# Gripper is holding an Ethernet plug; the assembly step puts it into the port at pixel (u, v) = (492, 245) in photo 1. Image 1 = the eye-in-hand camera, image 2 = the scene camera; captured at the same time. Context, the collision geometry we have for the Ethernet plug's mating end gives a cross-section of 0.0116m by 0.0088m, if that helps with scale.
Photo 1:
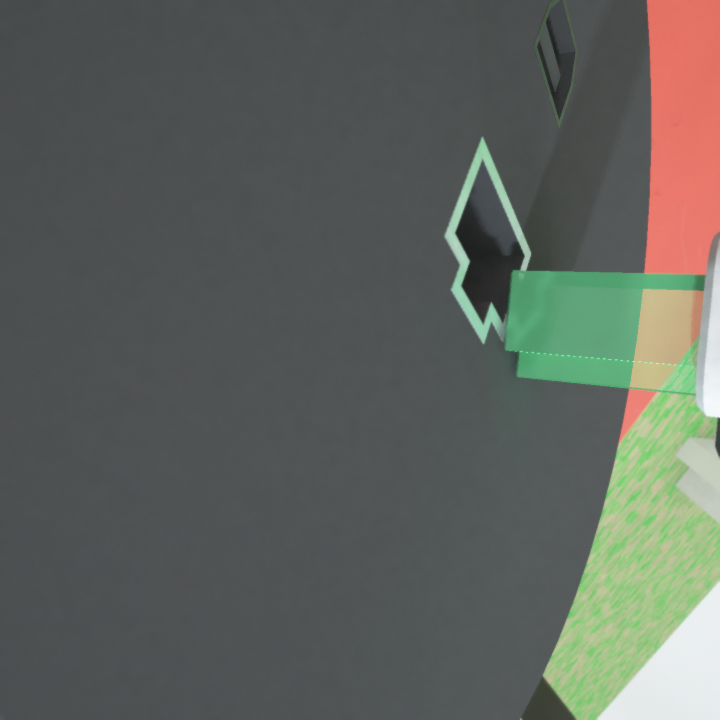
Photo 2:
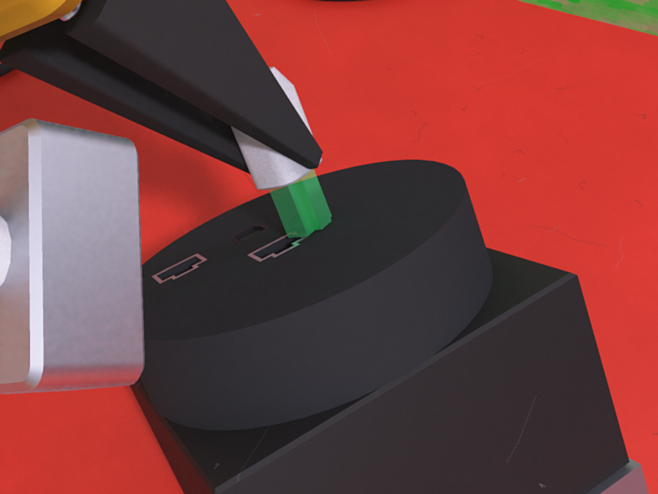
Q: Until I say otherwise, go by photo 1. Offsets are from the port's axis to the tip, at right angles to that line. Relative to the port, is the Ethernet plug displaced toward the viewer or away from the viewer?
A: Away from the viewer
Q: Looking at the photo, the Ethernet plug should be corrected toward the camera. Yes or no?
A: Yes
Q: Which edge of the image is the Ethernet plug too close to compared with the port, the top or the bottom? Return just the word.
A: bottom
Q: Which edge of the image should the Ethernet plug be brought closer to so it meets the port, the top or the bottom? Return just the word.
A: top
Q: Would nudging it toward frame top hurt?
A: No
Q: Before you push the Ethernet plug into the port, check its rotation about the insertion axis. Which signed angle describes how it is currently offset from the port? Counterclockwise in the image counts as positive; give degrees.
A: +28°
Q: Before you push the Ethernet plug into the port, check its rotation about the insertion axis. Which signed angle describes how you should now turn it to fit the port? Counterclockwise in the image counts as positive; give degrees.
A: -28°
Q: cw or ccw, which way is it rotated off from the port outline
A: ccw
